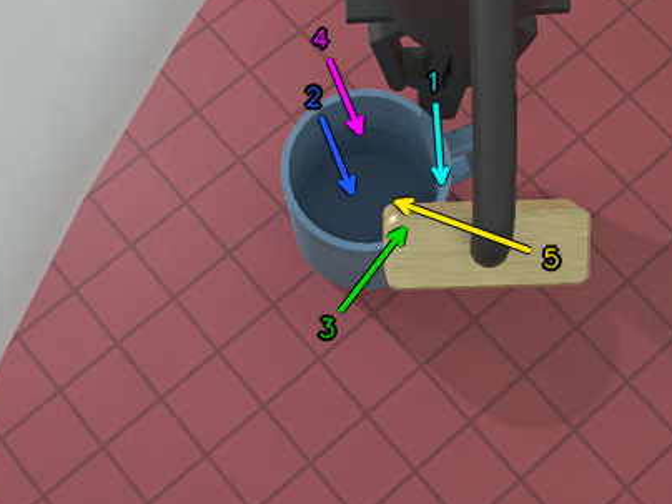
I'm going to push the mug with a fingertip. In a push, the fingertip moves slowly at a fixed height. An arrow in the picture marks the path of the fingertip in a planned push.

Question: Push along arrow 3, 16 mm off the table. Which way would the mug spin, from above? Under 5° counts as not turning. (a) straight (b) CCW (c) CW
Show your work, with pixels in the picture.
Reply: The push goes from [341, 310] to [403, 229].
In the picture, it goes mostly up.
The center of mass is at [376, 195]. Projected to the push's height, it's at [376, 207].
The push's line passes right of the center of mass.
Pushing up, right of the center of mass, turns it counterclockwise.
Answer: b
